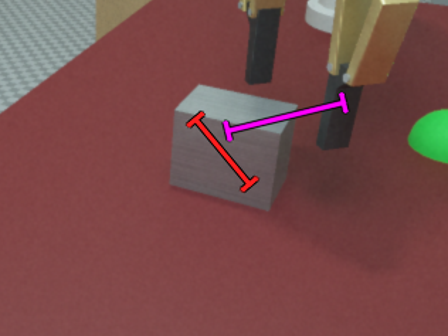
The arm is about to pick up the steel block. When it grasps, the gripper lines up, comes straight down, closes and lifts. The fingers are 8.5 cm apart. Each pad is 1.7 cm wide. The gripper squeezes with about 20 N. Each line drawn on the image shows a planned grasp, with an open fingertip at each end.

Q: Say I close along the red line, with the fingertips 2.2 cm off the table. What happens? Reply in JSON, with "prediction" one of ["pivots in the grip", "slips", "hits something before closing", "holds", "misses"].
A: {"prediction": "pivots in the grip"}
